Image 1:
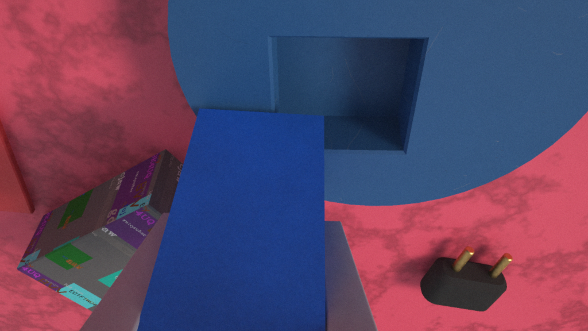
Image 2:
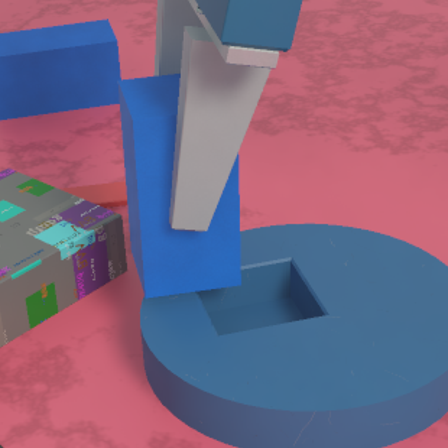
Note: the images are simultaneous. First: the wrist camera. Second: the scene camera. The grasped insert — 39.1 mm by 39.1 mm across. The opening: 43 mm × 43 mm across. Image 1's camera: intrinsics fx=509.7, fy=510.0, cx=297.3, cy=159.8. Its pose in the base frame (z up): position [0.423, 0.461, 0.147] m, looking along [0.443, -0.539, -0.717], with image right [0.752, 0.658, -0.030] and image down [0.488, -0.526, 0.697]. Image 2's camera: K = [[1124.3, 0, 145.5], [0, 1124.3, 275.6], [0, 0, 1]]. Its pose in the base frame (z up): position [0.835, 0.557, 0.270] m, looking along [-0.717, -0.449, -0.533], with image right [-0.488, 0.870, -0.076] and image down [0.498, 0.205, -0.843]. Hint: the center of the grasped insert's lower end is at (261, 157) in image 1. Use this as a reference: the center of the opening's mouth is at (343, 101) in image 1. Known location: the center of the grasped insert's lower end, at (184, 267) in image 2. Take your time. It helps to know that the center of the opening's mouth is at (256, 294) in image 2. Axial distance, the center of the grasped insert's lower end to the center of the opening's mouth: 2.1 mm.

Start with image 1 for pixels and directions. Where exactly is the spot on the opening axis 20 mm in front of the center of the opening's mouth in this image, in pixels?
(345, 144)
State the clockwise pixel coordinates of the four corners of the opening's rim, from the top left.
(271, 39), (424, 40), (403, 152), (276, 150)
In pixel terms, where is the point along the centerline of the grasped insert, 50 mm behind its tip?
(245, 284)
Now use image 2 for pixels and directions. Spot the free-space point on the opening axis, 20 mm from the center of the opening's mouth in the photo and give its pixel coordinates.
(254, 251)
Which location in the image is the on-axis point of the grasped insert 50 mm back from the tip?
(179, 158)
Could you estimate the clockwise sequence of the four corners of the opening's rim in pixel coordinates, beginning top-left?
(190, 276), (290, 258), (325, 313), (218, 334)
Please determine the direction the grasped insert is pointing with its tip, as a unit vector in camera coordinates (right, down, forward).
[0.06, 0.85, 0.53]
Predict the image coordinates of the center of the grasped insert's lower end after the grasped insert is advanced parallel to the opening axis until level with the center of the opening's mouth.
(184, 271)
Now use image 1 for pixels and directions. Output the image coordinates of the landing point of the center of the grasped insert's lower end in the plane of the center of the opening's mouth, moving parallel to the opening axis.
(262, 153)
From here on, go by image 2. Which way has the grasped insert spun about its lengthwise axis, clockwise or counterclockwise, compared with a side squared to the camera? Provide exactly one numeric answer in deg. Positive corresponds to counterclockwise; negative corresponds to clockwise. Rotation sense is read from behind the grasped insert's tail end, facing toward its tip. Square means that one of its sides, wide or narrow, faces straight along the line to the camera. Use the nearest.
9
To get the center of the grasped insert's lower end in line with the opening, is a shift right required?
yes
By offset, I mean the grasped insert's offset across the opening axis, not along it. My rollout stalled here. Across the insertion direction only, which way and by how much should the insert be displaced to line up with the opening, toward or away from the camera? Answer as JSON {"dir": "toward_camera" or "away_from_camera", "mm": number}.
{"dir": "toward_camera", "mm": 20.2}
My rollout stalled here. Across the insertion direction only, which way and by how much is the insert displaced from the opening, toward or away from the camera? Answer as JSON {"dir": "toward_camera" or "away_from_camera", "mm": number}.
{"dir": "away_from_camera", "mm": 20.2}
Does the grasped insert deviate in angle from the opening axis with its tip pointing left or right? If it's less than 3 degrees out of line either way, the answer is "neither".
neither
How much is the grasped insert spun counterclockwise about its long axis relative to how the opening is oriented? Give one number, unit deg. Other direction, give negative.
-3
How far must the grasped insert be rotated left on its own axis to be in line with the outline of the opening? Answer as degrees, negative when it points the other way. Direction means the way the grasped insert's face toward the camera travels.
-3
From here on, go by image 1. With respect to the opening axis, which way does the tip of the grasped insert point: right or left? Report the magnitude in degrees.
0 degrees
